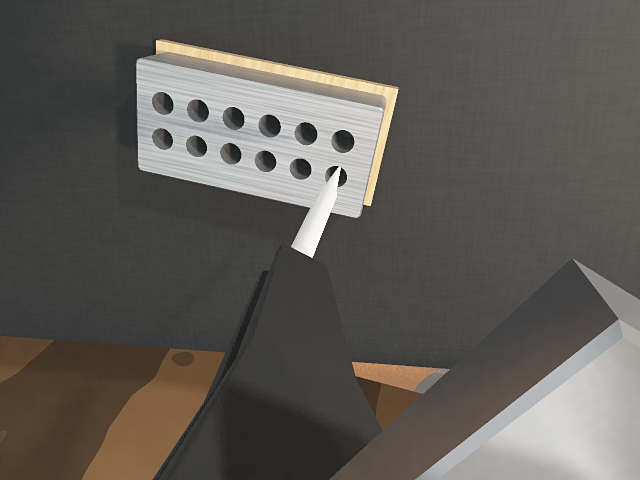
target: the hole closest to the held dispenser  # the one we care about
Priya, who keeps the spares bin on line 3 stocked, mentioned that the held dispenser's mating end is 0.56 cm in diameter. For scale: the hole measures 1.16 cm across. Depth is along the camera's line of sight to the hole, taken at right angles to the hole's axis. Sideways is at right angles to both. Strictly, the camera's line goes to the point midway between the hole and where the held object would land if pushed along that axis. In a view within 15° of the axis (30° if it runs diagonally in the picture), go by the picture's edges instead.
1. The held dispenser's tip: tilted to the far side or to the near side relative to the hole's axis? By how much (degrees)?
0°

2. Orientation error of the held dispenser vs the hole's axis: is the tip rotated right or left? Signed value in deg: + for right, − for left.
1

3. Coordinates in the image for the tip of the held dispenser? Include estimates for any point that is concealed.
(339, 167)

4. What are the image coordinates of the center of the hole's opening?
(342, 141)

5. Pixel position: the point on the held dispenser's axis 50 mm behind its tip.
(319, 213)

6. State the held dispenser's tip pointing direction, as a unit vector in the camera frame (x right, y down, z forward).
[0.18, -0.44, 0.88]

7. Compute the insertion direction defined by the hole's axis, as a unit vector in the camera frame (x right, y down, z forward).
[0.17, -0.45, 0.88]

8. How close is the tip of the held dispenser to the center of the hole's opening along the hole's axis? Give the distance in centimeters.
3.48 cm

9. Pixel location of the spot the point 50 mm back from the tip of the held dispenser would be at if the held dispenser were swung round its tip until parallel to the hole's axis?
(320, 215)

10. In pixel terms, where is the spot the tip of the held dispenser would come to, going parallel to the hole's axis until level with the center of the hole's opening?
(348, 145)

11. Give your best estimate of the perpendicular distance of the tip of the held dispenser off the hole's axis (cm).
0.34 cm
